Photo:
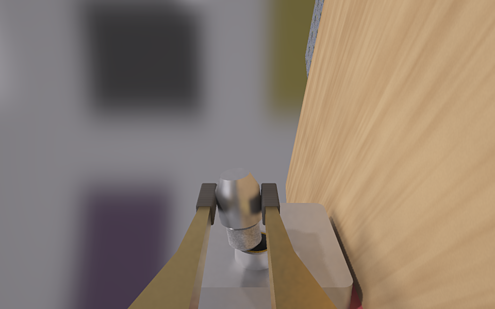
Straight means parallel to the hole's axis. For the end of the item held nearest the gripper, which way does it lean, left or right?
left
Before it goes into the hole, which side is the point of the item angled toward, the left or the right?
It's angled toward the right.
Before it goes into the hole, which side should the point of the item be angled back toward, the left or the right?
It should be angled back toward the left.
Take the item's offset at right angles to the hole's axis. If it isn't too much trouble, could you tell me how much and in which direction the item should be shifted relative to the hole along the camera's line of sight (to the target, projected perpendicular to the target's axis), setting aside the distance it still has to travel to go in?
6.0 mm away from the camera
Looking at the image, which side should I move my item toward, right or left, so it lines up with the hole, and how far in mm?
Right, 4.7 mm
